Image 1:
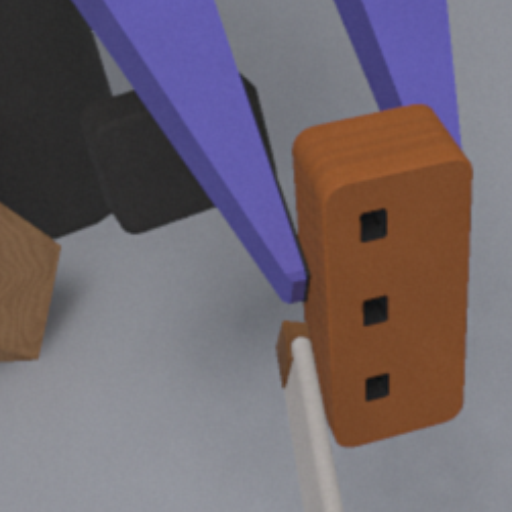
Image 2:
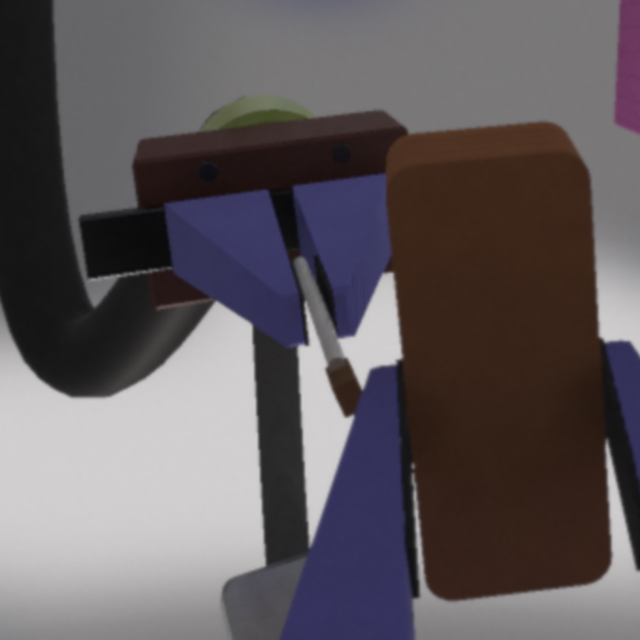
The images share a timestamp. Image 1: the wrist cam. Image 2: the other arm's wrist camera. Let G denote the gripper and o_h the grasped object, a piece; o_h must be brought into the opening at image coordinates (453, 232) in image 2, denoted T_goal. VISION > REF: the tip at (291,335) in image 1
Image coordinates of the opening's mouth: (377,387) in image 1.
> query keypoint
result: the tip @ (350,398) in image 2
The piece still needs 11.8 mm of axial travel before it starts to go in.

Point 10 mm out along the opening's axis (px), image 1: (397,427)
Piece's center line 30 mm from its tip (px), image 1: (317,476)
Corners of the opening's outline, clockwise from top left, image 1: (364,378), (389,371), (389,396), (365,402)
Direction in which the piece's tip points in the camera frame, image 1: [-0.14, -0.58, 0.80]
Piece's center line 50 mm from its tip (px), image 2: (316,304)
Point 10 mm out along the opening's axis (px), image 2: (450,209)
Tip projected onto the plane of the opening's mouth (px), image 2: (347,437)
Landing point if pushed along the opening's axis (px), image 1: (269,286)

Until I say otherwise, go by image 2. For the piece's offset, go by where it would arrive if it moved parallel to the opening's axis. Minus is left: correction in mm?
15 mm

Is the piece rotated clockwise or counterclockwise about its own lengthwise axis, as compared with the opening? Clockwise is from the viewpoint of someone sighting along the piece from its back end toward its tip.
Clockwise

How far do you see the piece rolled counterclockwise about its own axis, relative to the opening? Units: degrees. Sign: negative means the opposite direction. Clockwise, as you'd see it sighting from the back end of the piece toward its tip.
-17

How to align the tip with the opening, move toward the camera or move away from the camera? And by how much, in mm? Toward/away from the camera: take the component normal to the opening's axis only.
Toward, 30 mm

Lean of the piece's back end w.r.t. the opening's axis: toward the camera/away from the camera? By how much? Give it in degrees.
Away, 6°

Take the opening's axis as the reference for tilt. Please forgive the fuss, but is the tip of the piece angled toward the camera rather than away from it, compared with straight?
Yes

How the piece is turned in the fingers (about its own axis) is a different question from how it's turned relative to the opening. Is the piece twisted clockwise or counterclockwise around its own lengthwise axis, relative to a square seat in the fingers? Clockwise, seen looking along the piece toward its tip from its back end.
Clockwise

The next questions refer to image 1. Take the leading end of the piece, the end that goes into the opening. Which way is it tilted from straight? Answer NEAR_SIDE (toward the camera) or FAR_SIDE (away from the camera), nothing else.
FAR_SIDE

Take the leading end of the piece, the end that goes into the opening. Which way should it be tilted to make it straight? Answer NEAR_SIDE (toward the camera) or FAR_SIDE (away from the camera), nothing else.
NEAR_SIDE
